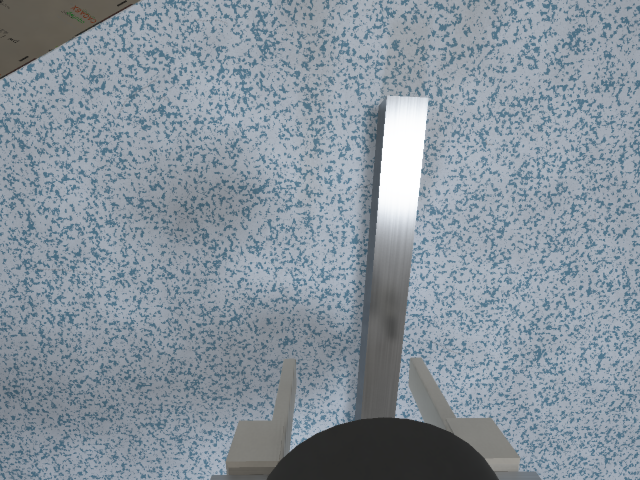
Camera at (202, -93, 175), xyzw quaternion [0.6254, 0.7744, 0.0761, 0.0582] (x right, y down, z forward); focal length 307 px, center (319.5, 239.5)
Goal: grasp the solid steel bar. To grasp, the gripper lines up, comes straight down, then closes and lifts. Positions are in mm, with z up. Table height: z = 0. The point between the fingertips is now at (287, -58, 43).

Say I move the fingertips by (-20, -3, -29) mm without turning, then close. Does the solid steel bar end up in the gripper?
No.

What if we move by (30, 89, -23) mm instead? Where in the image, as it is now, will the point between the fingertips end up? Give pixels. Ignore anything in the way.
(485, 421)

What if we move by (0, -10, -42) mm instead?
(329, 327)
